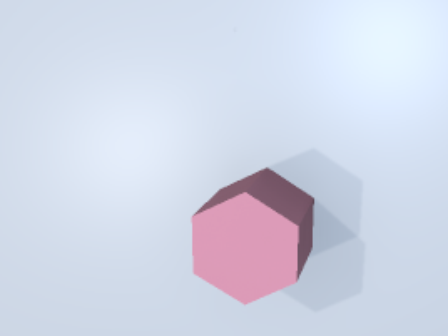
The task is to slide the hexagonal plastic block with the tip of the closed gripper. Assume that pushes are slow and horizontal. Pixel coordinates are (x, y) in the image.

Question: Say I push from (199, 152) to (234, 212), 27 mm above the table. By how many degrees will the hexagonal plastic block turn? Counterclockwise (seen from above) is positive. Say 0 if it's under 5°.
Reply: 0
